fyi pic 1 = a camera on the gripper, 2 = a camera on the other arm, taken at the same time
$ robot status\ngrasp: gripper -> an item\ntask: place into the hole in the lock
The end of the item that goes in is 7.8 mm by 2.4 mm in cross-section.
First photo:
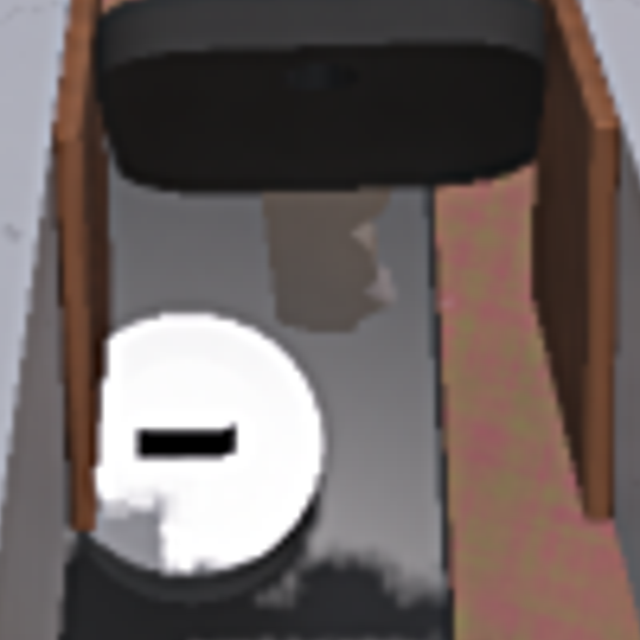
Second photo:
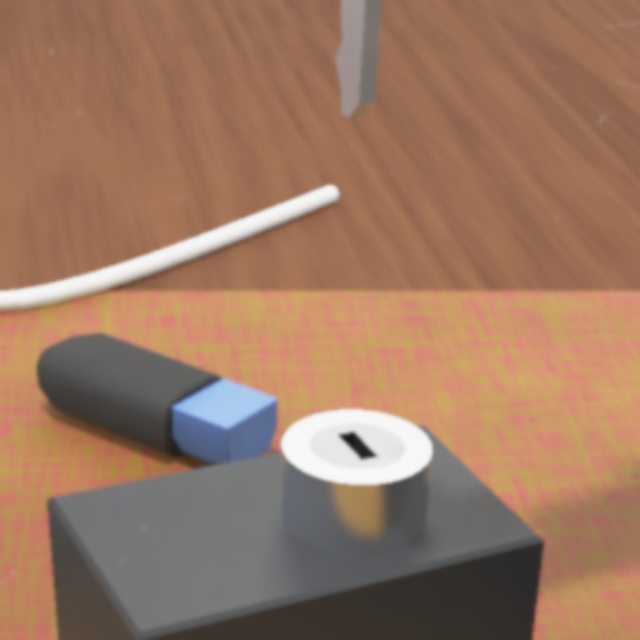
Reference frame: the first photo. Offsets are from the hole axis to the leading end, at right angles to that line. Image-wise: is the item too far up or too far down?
Too far down

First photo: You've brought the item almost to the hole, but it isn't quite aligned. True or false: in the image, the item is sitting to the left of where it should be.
False

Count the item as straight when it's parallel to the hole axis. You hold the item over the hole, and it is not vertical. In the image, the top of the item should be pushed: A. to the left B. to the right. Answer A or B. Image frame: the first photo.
B
